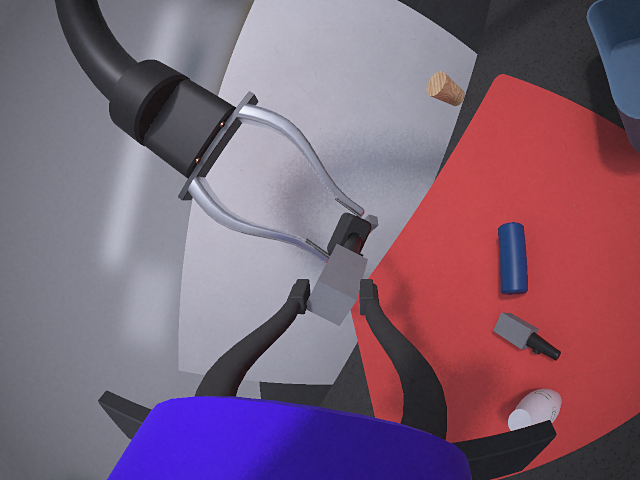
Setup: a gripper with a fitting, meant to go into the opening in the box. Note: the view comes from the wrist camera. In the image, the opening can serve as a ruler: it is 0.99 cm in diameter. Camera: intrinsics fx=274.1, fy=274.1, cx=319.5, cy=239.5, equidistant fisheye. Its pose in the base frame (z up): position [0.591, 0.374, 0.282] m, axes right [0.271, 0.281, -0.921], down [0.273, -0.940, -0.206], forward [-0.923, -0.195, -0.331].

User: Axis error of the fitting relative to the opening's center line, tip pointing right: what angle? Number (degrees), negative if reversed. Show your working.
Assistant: Tip at (355, 239)
50 mm back along its center line: (339, 278)
If it were straight, that would be at (376, 256)
The difference has a component of 33.1 px left
At about 1.79 px/mm, that's 33.1 / 1.79 = 18.5 mm
Its back end leans asin(18.5 / 50) = 22° that way, so its tip points right
=> 22
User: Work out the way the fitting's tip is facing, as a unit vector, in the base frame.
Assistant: [-0.84, 0.31, -0.46]
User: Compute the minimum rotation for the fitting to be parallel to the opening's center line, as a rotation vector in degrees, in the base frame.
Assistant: [-5, 17, 21]
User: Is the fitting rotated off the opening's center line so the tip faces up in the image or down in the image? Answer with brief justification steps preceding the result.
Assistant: Tip at (355, 239)
50 mm back along its center line: (339, 278)
If it were straight, that would be at (376, 256)
The difference has a component of 23.4 px down in the image
At about 1.77 px/mm, that's 23.4 / 1.77 = 13.2 mm
Its back end leans asin(13.2 / 50) = 15° that way, so its tip points up in the image
=> up
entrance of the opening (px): (354, 239)
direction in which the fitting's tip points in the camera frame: [0.28, -0.42, 0.86]
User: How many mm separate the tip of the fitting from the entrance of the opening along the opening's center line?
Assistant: Hard to tell from this far: roughly 0 to 21 mm. A closer look would settle it.
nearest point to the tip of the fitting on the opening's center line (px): (355, 239)
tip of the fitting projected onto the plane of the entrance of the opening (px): (354, 239)
